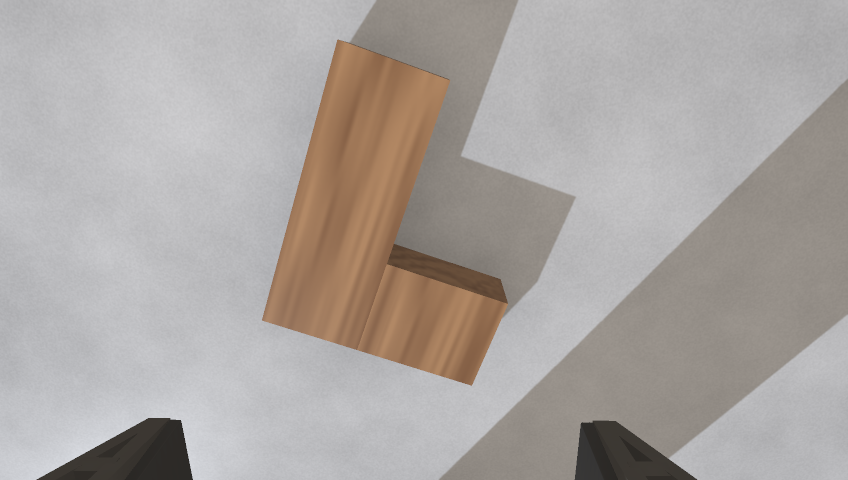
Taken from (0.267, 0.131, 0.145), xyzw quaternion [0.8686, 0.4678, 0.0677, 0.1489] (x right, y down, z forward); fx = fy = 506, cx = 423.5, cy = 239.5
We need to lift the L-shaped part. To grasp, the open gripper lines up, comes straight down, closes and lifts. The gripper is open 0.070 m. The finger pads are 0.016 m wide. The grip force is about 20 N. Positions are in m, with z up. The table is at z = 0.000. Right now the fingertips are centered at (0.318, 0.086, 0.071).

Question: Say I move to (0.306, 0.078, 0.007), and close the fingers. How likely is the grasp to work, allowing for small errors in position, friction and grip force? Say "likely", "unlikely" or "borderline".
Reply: unlikely
